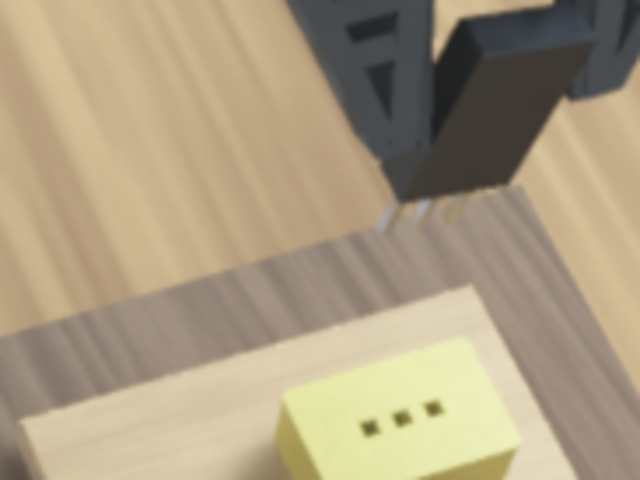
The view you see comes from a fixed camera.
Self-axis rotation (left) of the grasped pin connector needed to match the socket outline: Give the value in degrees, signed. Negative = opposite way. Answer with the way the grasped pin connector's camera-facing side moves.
0
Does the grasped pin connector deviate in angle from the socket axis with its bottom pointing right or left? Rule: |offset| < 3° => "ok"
Left
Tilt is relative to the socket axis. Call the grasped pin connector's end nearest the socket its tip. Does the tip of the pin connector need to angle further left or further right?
Further right
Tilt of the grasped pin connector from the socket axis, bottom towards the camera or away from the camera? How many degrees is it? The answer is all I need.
Towards, 6°
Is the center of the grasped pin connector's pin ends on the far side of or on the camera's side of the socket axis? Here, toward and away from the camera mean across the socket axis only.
Far side
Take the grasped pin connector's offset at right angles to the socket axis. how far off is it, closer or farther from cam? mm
farther, 2.6 mm
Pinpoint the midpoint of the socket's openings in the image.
(401, 418)
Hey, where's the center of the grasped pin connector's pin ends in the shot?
(416, 224)
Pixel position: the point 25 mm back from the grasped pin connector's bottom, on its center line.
(519, 43)
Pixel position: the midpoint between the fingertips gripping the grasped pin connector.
(488, 111)
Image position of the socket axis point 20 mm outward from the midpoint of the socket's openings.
(436, 307)
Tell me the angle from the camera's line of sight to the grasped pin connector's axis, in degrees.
43°
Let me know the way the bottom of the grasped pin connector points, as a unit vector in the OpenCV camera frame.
[-0.20, 0.52, 0.83]
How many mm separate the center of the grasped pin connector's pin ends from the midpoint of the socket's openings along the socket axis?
28.1 mm
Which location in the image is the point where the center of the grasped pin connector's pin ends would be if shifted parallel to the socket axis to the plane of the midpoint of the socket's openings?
(369, 386)
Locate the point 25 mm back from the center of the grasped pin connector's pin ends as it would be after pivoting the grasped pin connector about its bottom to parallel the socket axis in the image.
(466, 50)
